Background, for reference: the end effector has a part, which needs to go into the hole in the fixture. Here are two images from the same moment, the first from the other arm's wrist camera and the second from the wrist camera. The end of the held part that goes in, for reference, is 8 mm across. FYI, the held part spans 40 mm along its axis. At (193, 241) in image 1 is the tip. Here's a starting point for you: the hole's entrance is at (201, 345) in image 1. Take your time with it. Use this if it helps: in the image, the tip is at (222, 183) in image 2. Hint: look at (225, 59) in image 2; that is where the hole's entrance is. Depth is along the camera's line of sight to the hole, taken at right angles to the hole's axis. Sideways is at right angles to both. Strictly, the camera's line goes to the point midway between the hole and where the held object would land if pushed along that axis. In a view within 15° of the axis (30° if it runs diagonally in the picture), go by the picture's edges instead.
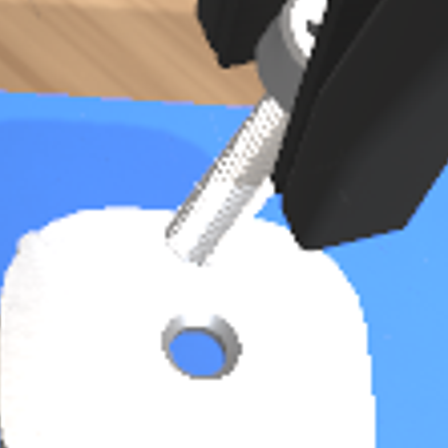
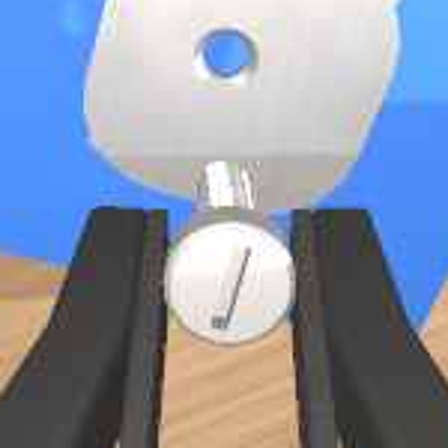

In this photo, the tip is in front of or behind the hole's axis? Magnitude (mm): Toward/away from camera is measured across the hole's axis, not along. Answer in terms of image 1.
in front, 4.9 mm
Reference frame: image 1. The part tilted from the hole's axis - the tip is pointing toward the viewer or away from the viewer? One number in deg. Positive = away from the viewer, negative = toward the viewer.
-7
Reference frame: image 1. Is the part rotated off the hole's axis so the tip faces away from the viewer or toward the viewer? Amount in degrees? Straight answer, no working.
toward, 7°
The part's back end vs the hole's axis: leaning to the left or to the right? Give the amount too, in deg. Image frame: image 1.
right, 9°
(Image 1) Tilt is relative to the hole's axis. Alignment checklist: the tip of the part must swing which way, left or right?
right
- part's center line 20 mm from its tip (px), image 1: (265, 148)
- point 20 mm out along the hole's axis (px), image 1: (235, 275)
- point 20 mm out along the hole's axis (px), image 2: (226, 105)
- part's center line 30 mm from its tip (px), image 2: (228, 256)
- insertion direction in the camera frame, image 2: [-0.02, -0.48, 0.88]
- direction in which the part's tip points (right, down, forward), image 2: [-0.05, -0.30, 0.95]
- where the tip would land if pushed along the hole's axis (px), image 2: (222, 102)
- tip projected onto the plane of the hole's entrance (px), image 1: (145, 352)
